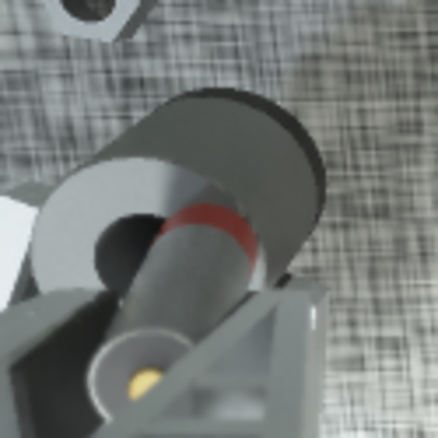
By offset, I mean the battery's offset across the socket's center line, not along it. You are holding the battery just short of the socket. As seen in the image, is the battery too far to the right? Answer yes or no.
Yes
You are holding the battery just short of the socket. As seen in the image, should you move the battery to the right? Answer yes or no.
No
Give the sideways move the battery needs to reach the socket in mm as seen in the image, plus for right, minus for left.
-7.0 mm
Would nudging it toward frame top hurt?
Yes
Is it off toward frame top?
Yes
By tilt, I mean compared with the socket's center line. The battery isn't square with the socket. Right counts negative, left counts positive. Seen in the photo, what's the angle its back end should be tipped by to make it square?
7.6°
